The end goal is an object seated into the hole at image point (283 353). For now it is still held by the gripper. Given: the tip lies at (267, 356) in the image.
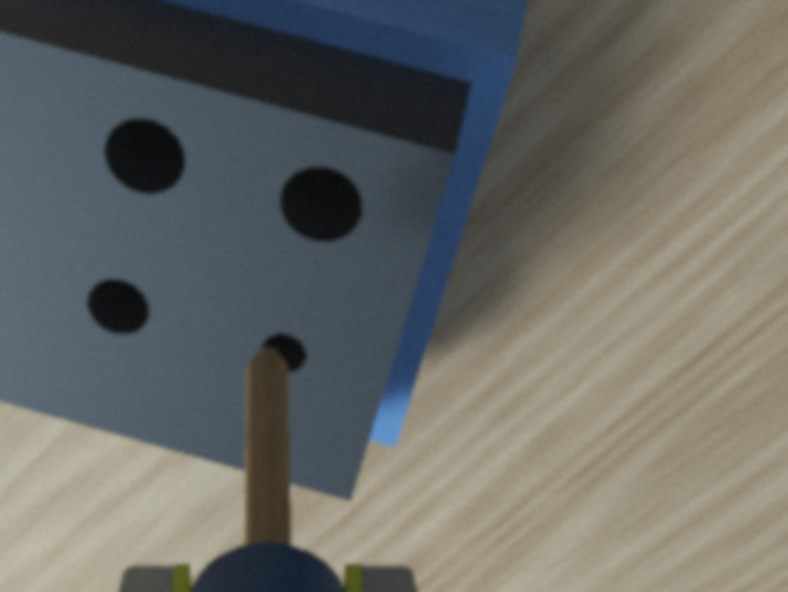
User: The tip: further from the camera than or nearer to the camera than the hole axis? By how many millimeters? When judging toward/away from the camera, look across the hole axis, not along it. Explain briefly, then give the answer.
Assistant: Tip at (267, 356), hole at (283, 353)
Gap along the axis ≈ 17.0 mm
Pushed straight in, it lands at (292, 285)
Its miss has a component of 66.6 px nearer to the camera
Scale that way ≈ 6.57 px/mm
Offset = 66.6 / 6.57 = 10.1 mm
Final answer: nearer, 10.1 mm
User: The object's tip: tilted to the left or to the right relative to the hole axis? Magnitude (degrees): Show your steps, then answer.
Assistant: Tip at (267, 356)
30 mm back along its center line: (267, 514)
If it were straight, that would be at (212, 509)
The difference has a component of 53.6 px to the right
At about 9.6 px/mm, that's 53.6 / 9.6 = 5.6 mm
Its rear end leans asin(5.6 / 30) = 11° that way, so its tip points to the left
Final answer: left, 11°
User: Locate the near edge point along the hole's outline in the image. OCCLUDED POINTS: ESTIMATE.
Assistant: (290, 334)
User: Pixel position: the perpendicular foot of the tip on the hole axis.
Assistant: (258, 426)
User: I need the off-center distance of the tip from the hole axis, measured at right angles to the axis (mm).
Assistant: 10.3 mm
